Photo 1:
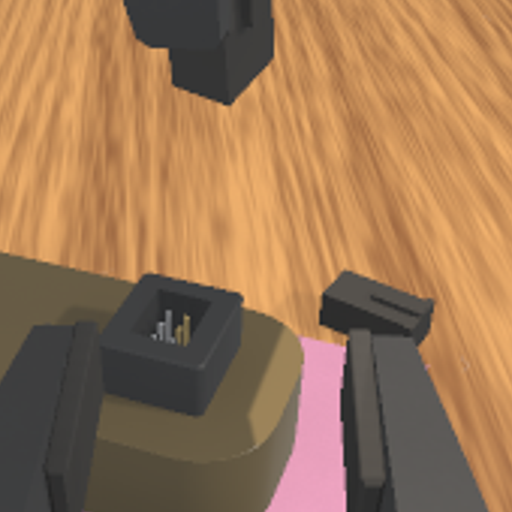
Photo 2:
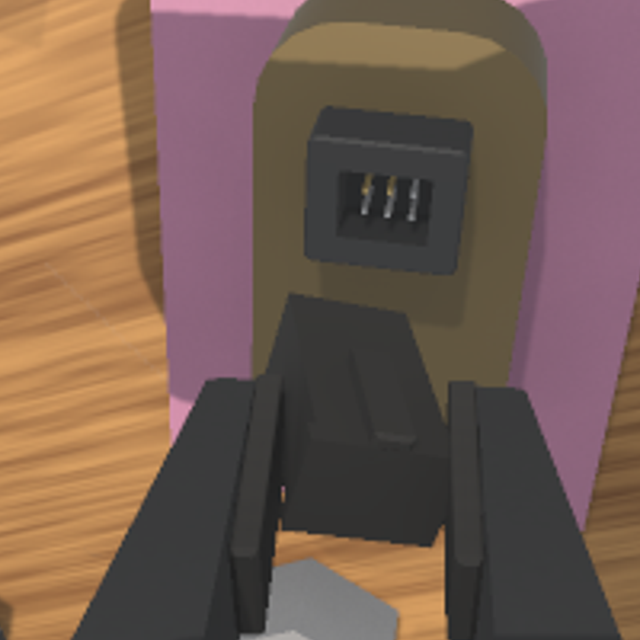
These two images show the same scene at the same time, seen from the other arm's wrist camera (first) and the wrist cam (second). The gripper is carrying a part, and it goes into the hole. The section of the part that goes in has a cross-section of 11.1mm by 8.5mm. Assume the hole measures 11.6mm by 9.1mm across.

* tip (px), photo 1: (224, 73)
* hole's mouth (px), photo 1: (171, 316)
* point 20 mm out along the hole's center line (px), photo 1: (171, 204)
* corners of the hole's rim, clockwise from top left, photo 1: (158, 288), (212, 301), (186, 345), (129, 331)
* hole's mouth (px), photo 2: (383, 209)
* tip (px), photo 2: (334, 340)
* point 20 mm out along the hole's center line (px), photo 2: (362, 290)
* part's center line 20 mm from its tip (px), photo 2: (370, 479)
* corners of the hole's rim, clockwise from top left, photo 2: (338, 170), (433, 180), (426, 246), (335, 236)
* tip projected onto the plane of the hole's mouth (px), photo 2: (385, 155)
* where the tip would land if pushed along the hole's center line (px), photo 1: (216, 326)
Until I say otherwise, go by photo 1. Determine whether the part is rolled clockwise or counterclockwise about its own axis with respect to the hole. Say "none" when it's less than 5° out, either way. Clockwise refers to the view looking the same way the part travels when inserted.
clockwise
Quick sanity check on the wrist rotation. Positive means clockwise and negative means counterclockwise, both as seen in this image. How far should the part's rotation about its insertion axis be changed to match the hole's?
-13°
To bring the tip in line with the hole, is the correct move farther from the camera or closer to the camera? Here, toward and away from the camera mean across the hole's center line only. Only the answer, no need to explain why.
farther
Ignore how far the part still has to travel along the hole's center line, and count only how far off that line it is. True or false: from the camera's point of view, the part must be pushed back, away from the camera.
True
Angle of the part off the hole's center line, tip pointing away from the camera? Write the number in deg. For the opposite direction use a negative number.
16
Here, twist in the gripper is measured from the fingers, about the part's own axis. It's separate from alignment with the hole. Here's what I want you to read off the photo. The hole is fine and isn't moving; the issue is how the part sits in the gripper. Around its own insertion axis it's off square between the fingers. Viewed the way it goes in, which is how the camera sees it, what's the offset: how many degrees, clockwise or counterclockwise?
16 degrees clockwise
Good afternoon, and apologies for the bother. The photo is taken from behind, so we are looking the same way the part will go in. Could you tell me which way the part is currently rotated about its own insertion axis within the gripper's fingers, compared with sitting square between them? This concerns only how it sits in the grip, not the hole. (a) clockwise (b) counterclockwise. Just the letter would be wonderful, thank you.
a
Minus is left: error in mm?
6.8 mm
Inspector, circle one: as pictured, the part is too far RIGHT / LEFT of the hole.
Right
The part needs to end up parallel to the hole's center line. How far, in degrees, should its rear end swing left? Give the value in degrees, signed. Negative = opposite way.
-5
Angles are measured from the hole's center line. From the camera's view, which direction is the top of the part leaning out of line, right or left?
Left
